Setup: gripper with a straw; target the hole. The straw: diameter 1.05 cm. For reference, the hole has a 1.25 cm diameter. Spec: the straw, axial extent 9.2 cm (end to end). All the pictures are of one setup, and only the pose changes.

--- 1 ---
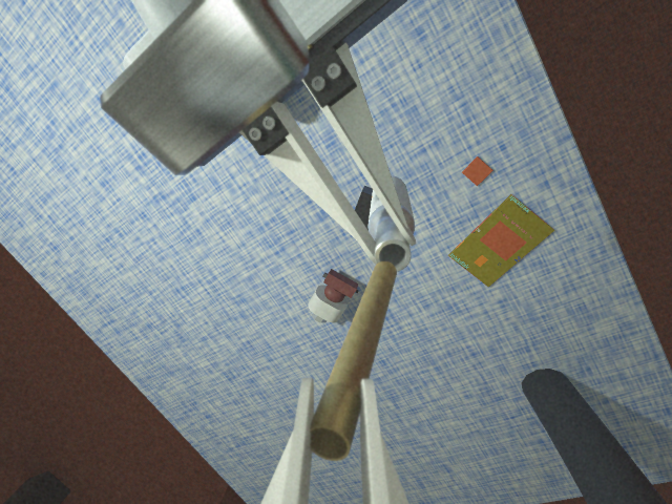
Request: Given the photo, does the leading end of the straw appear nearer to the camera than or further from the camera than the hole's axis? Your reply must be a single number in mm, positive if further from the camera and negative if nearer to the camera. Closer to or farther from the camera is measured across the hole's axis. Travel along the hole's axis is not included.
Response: 5.3

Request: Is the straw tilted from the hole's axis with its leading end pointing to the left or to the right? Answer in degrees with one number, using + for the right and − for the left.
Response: 8

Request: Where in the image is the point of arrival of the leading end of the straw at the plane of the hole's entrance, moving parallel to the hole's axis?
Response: (385, 266)

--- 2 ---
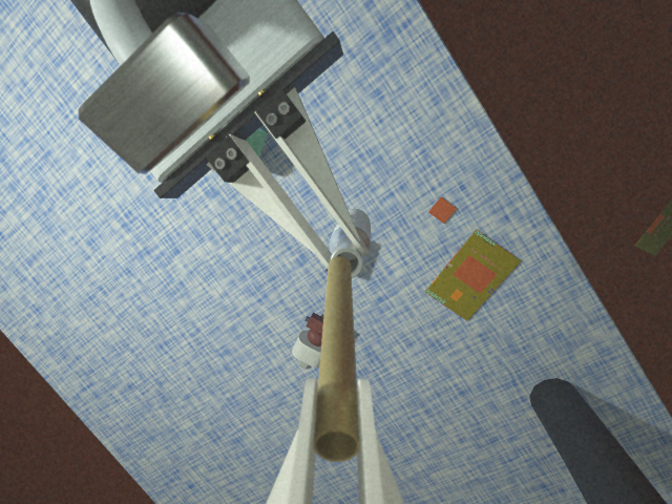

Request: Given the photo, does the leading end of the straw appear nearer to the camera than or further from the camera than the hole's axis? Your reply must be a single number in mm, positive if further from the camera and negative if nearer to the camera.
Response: -3.0

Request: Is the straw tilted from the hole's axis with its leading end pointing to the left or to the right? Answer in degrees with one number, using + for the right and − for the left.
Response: -6

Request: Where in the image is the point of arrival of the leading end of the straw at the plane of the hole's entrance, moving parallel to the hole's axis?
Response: (342, 256)

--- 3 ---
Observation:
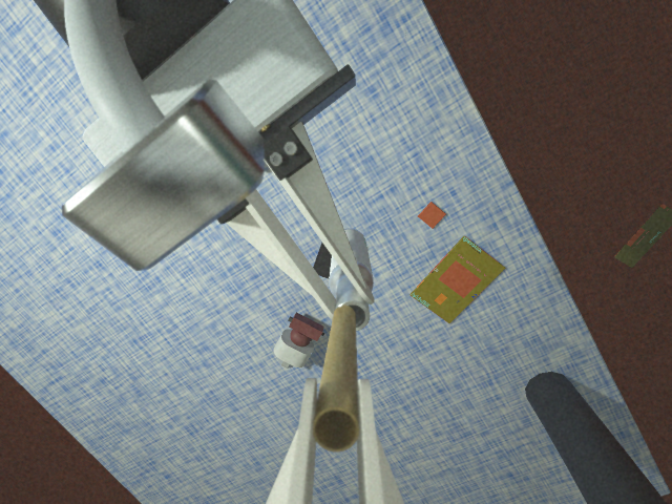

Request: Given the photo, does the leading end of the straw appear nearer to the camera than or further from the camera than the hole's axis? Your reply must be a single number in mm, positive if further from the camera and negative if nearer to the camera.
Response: -1.0

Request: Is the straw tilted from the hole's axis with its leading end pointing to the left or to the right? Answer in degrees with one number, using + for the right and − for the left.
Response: 1

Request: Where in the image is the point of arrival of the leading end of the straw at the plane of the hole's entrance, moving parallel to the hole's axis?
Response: (344, 314)

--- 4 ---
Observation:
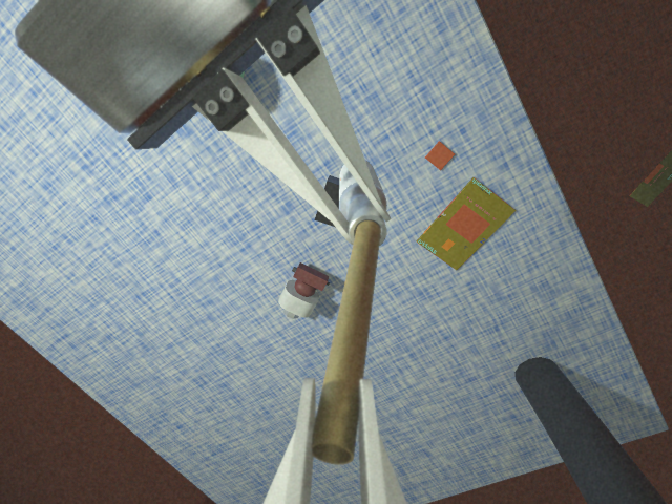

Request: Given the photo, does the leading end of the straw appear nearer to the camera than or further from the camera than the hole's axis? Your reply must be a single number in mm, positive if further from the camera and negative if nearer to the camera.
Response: -1.7

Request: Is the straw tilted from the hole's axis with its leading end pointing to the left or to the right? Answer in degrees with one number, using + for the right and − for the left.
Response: 11

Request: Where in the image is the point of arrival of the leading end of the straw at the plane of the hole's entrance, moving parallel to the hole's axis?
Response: (368, 229)

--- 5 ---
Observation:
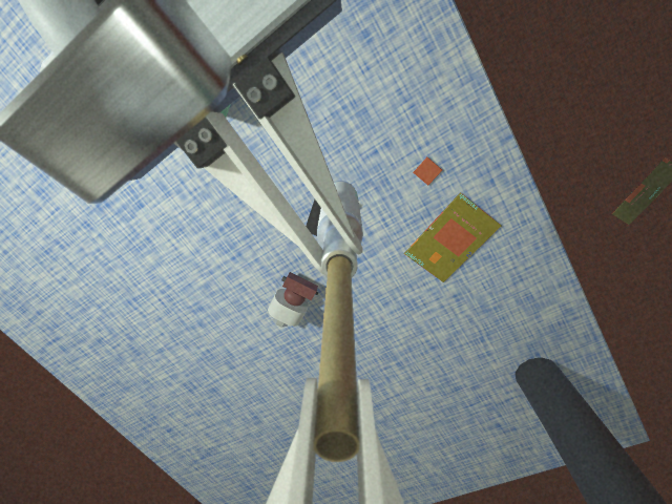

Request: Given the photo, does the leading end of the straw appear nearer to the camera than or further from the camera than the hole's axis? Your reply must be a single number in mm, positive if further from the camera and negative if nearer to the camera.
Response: 0.0

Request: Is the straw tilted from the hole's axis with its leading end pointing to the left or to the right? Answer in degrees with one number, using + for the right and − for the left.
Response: 0

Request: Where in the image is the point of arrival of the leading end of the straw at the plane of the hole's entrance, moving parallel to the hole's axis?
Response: (339, 266)

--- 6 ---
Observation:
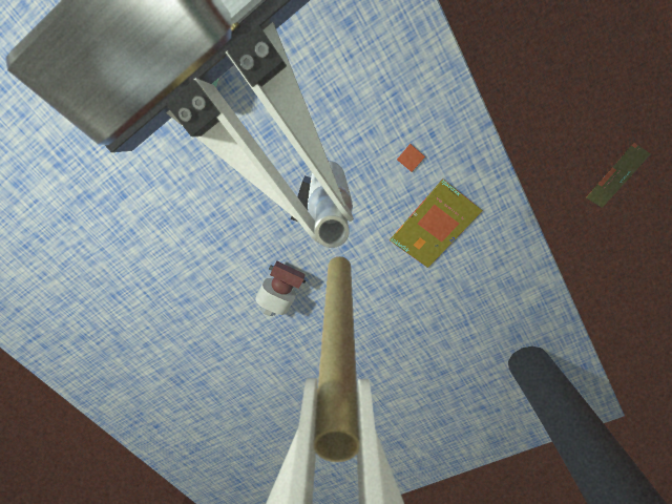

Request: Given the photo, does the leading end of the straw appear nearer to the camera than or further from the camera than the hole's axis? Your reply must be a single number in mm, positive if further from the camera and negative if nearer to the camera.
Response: 12.5

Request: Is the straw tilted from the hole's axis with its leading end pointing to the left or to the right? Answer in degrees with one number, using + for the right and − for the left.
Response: 3

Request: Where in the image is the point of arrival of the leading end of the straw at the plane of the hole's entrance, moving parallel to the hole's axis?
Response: (338, 255)

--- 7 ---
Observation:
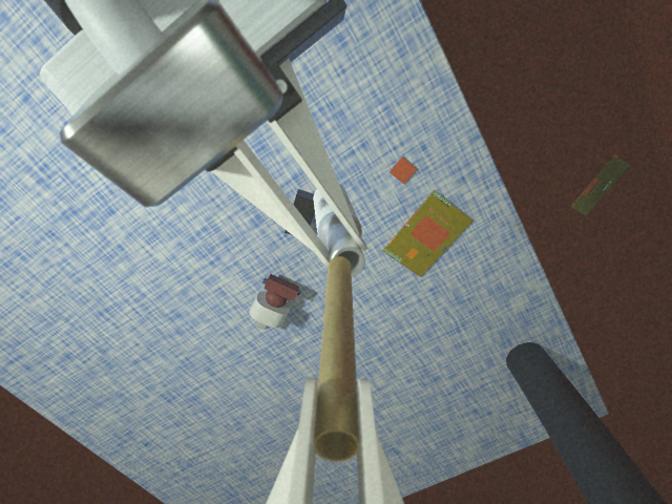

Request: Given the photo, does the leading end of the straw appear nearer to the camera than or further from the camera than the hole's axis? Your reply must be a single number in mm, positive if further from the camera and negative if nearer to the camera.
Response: -2.8

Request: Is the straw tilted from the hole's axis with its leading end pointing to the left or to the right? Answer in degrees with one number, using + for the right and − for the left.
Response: 6

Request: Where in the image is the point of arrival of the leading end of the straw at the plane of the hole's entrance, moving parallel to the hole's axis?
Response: (337, 259)
